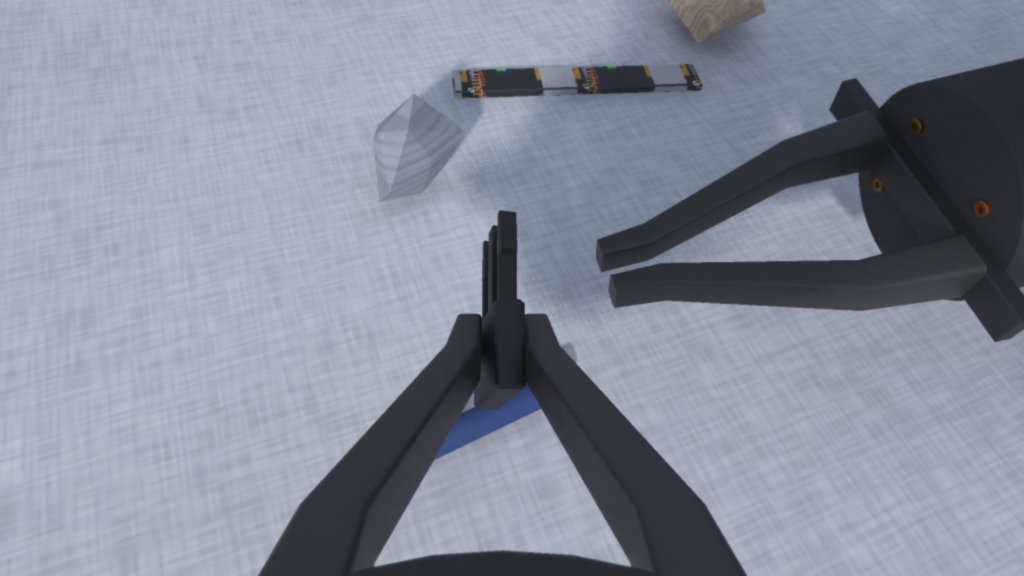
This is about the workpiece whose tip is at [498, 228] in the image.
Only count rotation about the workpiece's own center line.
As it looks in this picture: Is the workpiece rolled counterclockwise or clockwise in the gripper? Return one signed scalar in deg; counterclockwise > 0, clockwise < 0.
-14
